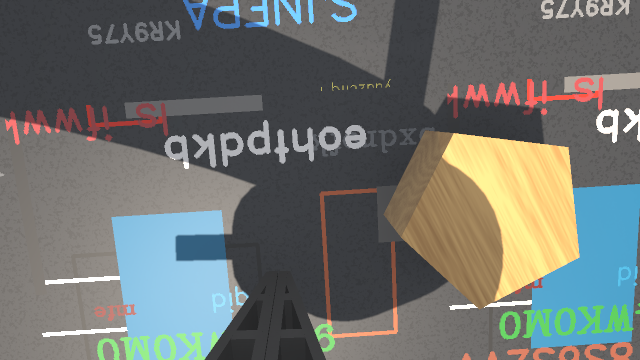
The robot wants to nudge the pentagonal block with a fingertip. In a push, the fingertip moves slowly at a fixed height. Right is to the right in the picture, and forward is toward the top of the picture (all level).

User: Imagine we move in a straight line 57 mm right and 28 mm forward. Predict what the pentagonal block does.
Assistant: It slides, and turns clockwise by about 10° (seen from above).
